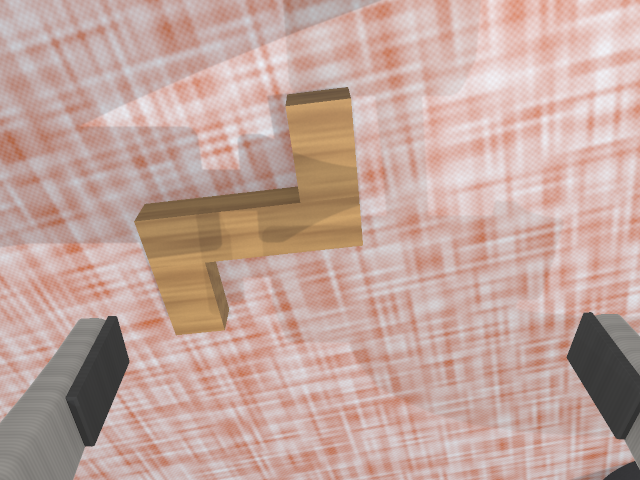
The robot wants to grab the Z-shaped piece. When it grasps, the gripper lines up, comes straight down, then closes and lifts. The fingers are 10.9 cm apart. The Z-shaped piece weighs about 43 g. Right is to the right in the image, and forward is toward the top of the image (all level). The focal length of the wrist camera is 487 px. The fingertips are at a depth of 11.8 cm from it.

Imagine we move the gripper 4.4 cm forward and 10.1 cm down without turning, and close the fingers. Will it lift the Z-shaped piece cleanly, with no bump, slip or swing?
No.

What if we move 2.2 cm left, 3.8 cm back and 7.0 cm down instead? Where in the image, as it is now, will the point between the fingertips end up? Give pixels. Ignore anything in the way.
[280, 285]

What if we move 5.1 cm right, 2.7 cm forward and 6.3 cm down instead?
[495, 137]

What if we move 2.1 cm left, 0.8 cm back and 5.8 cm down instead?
[279, 240]

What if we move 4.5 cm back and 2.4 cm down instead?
[341, 384]
